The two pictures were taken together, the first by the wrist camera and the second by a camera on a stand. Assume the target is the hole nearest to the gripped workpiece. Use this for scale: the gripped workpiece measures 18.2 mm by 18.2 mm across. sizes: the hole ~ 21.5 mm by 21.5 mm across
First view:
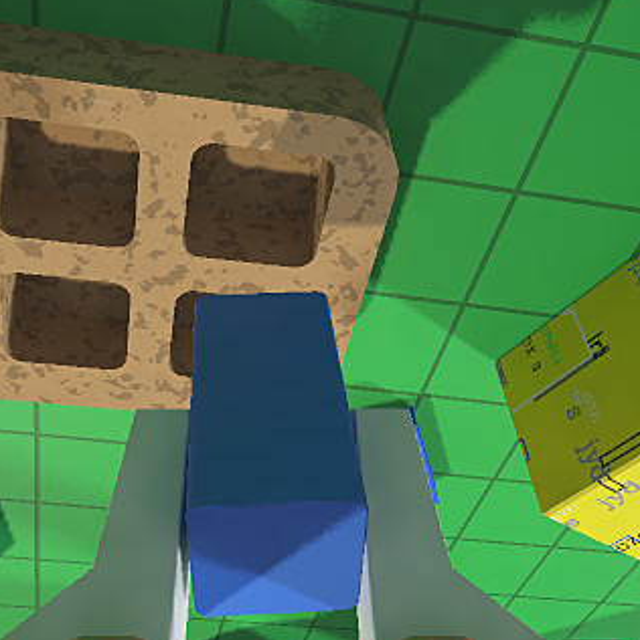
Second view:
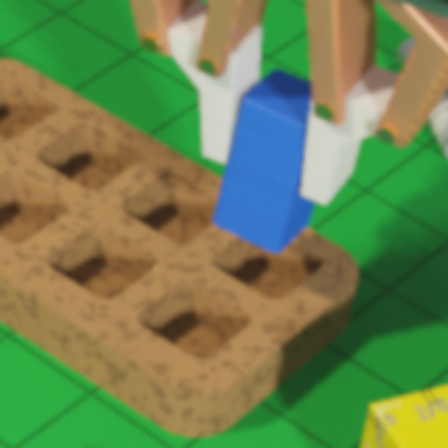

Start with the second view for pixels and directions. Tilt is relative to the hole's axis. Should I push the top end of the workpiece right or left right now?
Left
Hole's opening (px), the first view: (256, 209)
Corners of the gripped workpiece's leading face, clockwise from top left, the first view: (194, 294), (328, 289), (324, 389), (201, 394)
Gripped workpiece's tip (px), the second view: (260, 222)
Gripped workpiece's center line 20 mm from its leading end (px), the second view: (278, 154)
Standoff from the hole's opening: 19.7 mm
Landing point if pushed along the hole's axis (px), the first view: (260, 255)
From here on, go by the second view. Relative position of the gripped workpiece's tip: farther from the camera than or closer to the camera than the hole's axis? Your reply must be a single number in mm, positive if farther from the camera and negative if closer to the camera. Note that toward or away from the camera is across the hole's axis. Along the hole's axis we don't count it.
-8.8
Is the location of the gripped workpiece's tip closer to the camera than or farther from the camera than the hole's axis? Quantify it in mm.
8.8 mm closer
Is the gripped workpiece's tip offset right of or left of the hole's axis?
Left
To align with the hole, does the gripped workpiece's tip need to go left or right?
Right
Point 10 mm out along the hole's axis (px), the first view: (256, 250)
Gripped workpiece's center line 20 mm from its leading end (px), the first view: (269, 448)
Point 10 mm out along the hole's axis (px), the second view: (272, 231)
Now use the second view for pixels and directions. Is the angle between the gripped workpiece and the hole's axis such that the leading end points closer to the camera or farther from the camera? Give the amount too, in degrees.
6° closer
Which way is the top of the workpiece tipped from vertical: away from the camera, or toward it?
away
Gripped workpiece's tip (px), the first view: (262, 344)
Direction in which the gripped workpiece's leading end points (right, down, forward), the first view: [-0.06, -0.55, 0.83]
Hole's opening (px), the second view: (267, 261)
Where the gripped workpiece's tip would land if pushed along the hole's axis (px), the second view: (251, 283)
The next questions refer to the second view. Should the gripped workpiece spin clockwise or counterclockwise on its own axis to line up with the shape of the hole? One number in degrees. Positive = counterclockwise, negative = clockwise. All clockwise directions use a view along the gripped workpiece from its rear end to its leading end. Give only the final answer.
-9
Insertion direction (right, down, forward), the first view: [-0.02, -0.65, 0.76]
